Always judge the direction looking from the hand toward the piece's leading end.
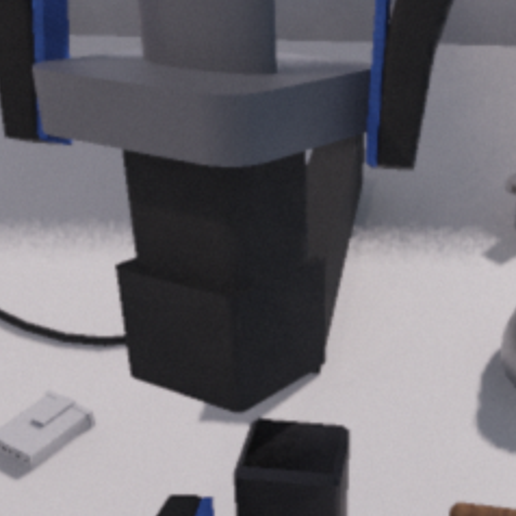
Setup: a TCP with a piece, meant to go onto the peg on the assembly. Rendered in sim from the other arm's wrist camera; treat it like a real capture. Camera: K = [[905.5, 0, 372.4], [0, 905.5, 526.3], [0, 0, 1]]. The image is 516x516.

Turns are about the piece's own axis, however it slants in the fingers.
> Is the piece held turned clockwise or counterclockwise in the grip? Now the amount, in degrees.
27.5 degrees clockwise
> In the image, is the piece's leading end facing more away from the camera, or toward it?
away
